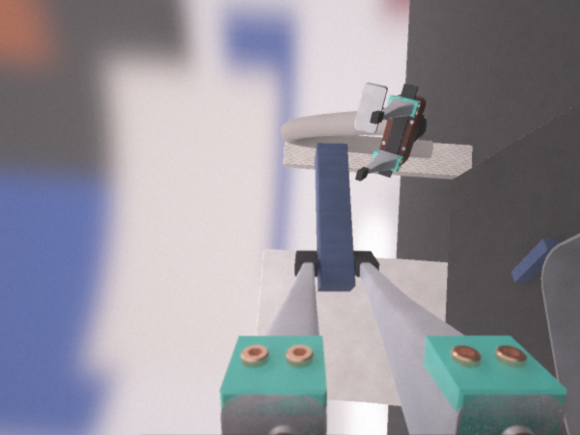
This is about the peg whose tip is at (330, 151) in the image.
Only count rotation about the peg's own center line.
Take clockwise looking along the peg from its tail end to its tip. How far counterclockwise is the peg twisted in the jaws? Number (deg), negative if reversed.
-4
